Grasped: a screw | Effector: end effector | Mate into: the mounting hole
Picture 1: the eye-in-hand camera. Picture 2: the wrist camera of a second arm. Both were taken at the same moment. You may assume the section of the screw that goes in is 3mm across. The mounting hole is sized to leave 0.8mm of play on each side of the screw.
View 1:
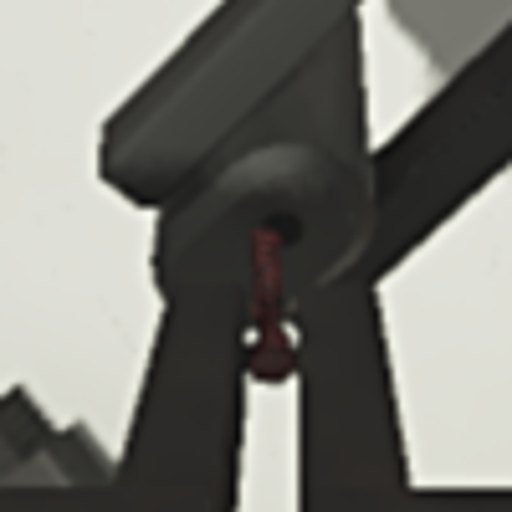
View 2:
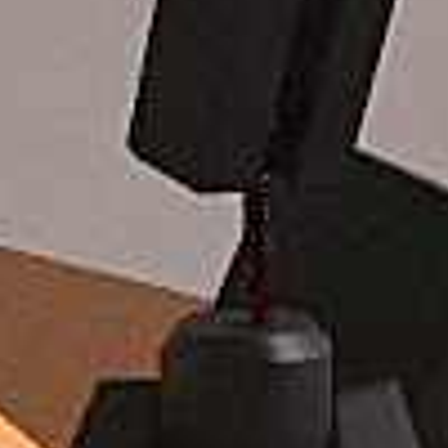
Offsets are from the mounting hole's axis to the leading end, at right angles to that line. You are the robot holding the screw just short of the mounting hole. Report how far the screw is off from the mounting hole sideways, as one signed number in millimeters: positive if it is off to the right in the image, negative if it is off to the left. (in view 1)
-1.9 mm

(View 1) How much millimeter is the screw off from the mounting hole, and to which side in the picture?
1.9 mm to the left

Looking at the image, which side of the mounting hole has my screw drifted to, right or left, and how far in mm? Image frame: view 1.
Left, 1.9 mm

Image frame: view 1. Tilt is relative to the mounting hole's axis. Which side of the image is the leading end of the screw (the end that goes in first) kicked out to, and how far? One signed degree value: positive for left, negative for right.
3°
